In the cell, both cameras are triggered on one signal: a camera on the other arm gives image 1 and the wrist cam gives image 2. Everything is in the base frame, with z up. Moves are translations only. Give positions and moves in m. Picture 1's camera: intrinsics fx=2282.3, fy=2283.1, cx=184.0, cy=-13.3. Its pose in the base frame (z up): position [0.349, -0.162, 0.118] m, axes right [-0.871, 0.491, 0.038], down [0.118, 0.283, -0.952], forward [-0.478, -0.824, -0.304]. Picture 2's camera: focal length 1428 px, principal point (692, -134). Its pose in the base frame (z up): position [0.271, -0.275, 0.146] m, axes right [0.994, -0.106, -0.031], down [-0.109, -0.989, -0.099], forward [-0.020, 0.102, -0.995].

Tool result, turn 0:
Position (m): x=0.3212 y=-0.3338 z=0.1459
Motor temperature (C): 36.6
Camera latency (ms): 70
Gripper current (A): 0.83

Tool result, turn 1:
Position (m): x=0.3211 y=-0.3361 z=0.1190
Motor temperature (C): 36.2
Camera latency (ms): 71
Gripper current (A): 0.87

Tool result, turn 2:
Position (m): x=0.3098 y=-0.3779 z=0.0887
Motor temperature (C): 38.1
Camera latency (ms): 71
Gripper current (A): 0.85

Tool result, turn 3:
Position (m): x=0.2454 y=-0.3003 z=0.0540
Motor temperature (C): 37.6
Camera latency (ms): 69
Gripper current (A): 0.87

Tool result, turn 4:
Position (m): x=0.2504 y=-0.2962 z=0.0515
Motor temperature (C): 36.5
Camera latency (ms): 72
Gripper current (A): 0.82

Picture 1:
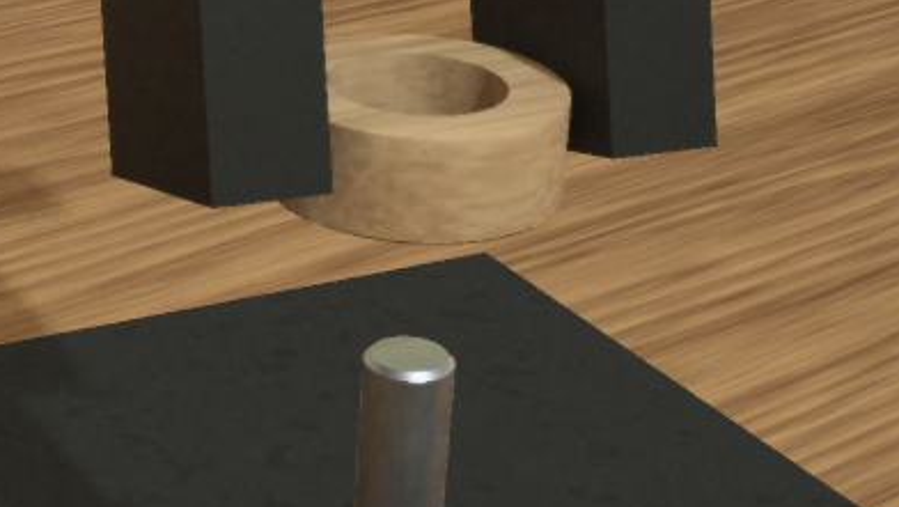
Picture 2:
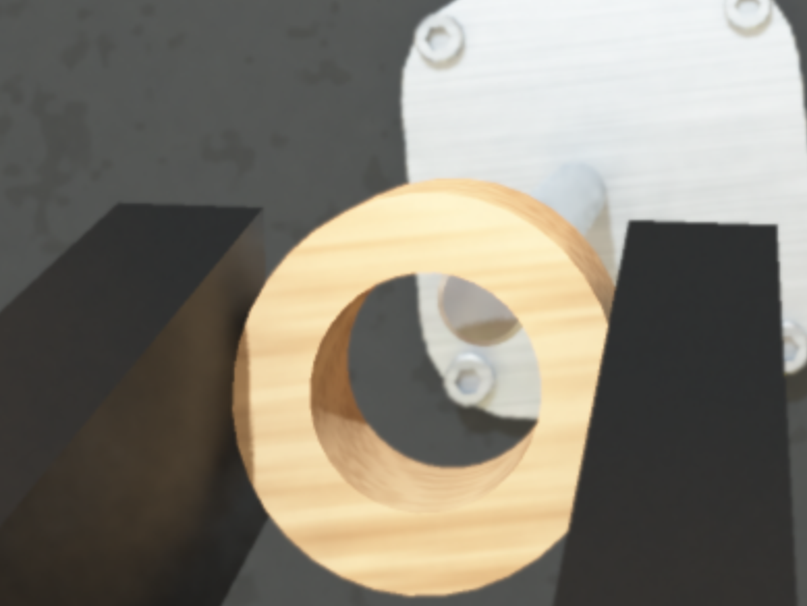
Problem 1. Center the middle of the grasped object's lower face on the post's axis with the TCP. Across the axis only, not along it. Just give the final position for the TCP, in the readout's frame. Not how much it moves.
x=0.2500 y=-0.2951 z=0.0515

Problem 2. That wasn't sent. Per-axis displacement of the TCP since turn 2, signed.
x=-0.0594 y=0.0817 z=-0.0372

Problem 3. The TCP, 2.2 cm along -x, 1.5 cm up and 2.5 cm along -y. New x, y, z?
x=0.2284 y=-0.3212 z=0.0665
